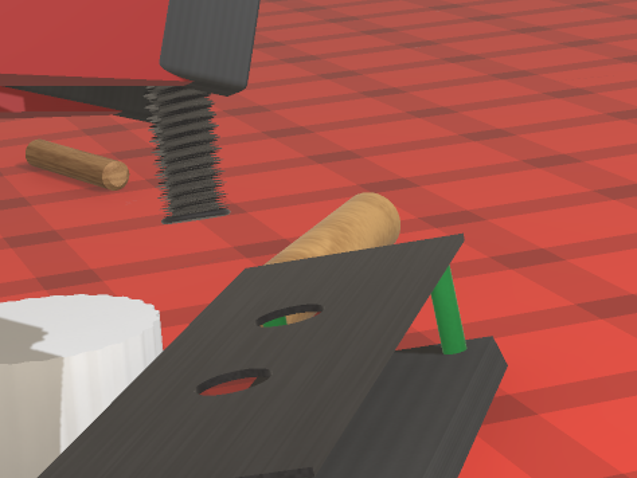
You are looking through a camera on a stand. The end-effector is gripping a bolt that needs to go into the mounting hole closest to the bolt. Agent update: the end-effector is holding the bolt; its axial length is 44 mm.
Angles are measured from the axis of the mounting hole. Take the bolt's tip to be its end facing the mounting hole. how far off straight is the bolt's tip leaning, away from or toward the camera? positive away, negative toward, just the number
-12°
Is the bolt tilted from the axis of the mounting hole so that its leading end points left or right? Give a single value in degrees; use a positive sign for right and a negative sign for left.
-4
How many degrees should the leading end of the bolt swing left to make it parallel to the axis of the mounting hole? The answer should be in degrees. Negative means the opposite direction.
-4
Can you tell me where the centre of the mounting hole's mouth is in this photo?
(233, 381)
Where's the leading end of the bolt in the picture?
(196, 219)
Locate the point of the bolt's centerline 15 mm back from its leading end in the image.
(183, 130)
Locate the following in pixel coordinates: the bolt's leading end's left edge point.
(161, 224)
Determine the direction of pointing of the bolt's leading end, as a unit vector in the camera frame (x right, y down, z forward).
[0.15, 0.98, -0.11]
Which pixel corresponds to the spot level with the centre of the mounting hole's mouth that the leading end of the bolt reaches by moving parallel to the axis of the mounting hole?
(231, 382)
